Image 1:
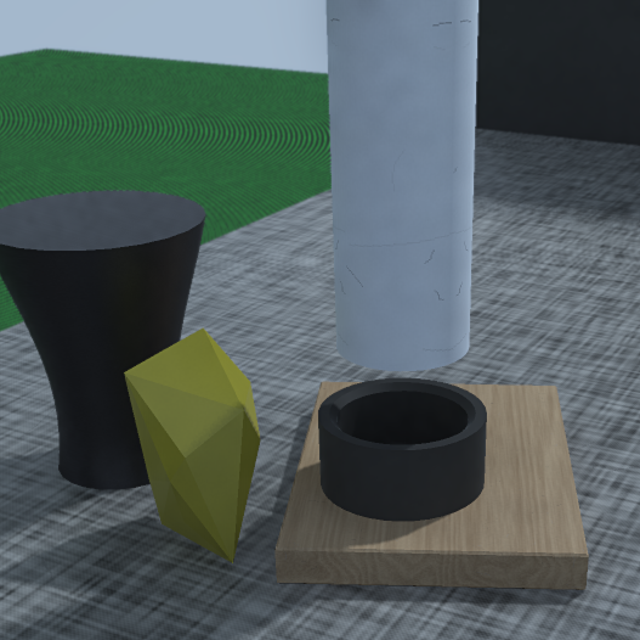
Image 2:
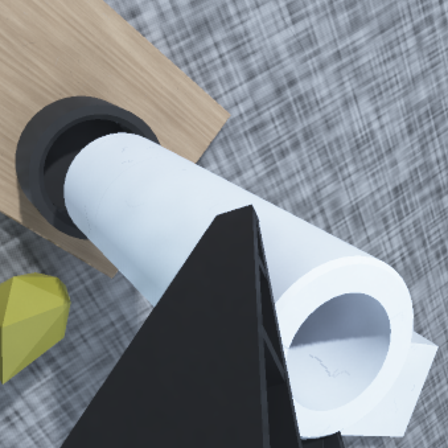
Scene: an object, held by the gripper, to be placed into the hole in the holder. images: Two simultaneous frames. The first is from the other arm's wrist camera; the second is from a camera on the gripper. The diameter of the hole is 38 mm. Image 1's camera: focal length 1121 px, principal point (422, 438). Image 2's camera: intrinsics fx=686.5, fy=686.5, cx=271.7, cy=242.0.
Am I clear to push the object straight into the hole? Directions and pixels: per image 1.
Yes. It's lined up and straight, so slide it straight in.

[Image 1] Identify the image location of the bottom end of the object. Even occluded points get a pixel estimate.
(402, 344)

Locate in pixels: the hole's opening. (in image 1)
(402, 411)

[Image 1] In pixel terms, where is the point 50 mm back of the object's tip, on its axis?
(402, 164)

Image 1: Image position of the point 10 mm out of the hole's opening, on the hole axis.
(402, 379)

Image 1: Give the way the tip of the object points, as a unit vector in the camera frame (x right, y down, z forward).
[-0.01, 0.89, 0.45]

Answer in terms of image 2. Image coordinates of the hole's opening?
(100, 174)

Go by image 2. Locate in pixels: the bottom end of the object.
(121, 189)

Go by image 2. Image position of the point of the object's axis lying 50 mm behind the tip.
(183, 235)

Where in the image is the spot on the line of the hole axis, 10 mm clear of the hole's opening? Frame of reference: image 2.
(109, 181)

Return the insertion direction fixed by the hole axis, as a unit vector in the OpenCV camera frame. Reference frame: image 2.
[-0.51, -0.31, 0.81]

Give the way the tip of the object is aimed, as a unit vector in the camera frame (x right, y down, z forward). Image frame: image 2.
[-0.51, -0.31, 0.80]

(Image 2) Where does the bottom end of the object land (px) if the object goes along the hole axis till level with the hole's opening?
(101, 174)

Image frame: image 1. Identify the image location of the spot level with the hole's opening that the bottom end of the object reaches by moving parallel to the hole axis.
(403, 412)
